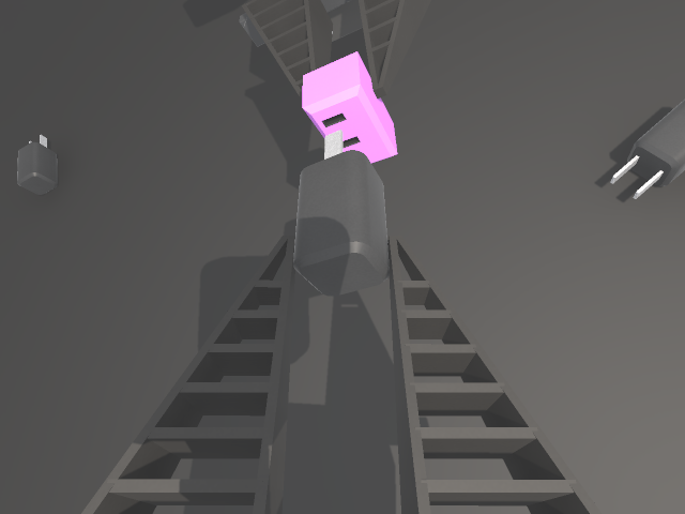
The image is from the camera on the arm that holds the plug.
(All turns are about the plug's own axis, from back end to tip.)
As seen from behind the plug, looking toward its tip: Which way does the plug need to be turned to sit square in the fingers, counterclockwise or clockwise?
clockwise
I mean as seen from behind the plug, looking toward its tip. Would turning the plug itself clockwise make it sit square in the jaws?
yes
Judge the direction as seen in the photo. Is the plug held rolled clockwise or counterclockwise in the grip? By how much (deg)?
counterclockwise, 27°
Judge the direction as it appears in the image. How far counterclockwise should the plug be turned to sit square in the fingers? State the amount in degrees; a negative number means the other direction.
-27
